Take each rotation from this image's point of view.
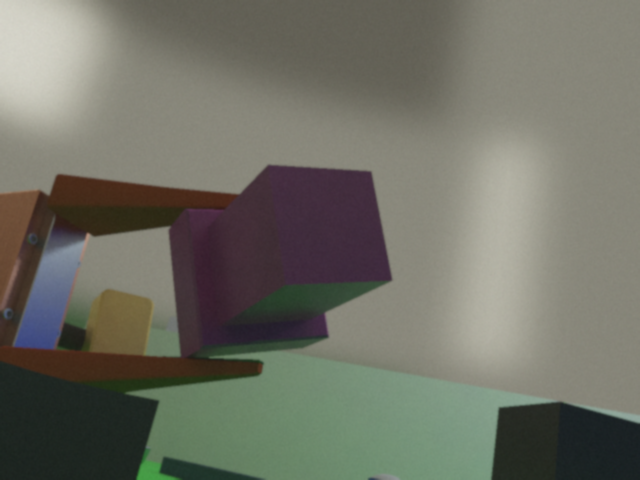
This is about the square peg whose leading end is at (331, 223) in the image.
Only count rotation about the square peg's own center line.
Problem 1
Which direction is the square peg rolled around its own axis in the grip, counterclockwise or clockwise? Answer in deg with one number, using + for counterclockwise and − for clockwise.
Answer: +18

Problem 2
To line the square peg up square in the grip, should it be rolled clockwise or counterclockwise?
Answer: clockwise
